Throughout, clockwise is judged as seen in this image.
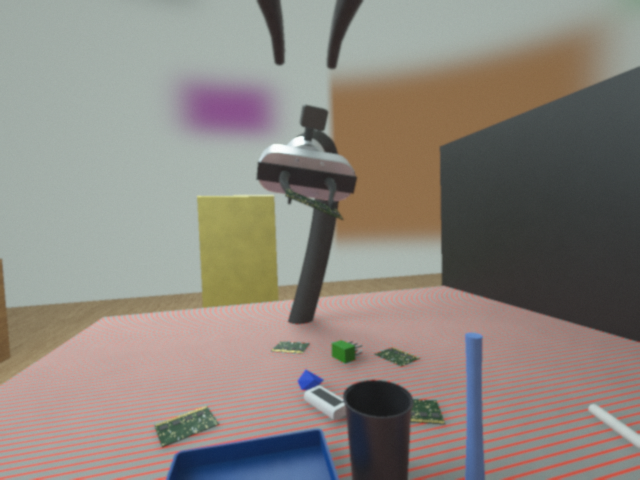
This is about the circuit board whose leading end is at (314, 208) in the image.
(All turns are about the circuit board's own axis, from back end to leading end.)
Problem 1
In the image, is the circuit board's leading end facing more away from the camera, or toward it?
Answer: Toward
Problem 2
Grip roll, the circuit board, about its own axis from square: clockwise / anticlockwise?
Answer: Clockwise
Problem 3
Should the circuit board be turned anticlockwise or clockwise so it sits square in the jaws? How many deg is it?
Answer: 15 degrees anticlockwise
